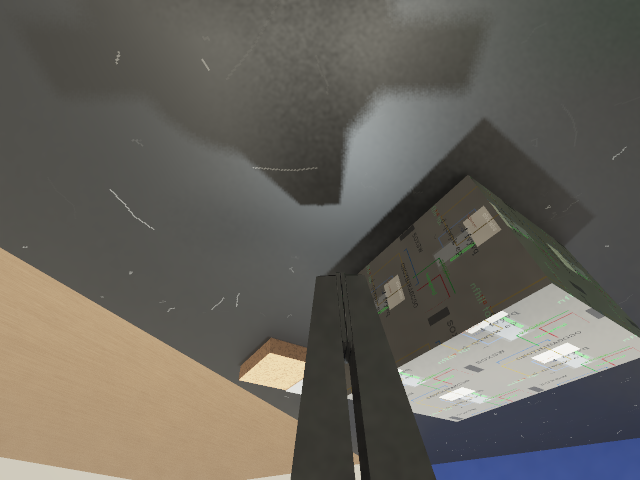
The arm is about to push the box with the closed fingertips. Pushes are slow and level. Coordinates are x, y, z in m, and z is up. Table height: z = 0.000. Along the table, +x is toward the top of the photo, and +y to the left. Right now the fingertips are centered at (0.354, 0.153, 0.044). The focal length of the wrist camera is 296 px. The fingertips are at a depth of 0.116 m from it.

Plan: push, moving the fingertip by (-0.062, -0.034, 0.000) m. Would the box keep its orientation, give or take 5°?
No

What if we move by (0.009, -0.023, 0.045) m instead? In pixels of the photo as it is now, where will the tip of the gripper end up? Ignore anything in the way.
(441, 398)

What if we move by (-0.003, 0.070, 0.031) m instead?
(124, 376)

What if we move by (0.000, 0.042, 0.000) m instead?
(230, 289)

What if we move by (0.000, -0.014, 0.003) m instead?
(374, 290)

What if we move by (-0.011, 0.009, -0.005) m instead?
(316, 293)

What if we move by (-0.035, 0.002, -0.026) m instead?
(328, 287)

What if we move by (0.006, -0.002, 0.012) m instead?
(349, 302)

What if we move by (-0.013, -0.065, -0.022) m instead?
(469, 263)
